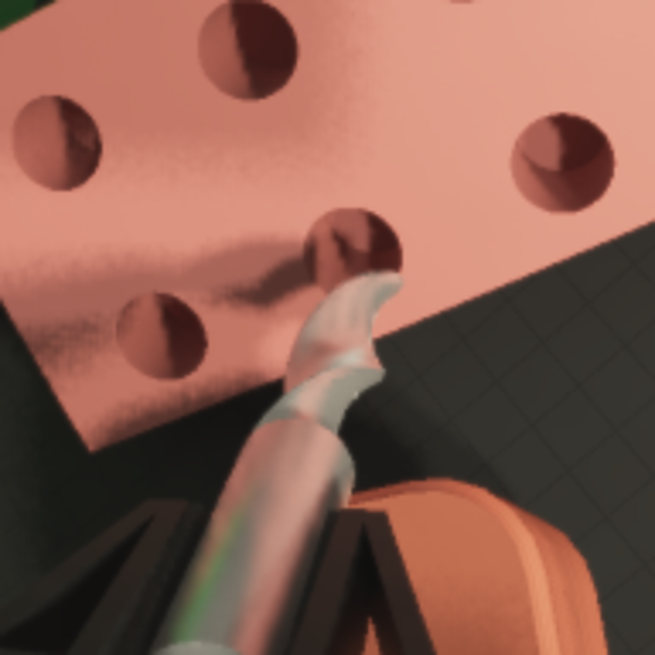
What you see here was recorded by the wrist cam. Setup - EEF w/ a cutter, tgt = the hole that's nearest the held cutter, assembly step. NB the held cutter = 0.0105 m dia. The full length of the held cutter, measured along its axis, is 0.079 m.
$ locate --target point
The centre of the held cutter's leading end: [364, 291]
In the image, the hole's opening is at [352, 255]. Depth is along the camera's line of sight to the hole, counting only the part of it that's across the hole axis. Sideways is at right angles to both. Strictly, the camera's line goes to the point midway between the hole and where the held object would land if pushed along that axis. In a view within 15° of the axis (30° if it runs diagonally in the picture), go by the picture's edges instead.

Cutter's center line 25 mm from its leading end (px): [331, 378]
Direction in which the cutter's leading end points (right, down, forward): [0.02, -0.22, 0.97]
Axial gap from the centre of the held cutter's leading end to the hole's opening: 11.7 mm
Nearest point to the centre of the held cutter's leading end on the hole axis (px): [338, 288]
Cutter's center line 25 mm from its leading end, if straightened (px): [331, 378]
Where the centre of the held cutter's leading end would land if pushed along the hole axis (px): [376, 258]
